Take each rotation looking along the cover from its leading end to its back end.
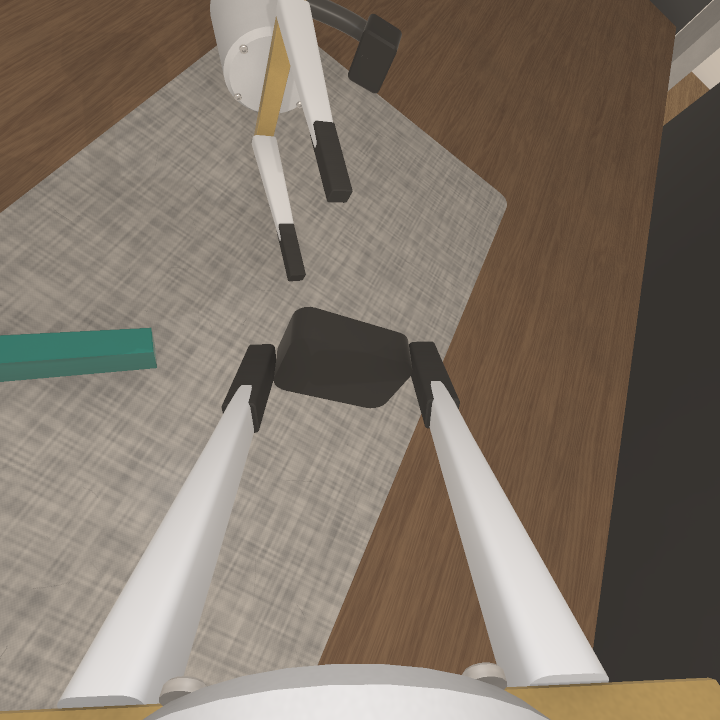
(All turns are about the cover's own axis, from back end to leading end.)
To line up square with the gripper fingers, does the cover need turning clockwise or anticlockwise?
clockwise
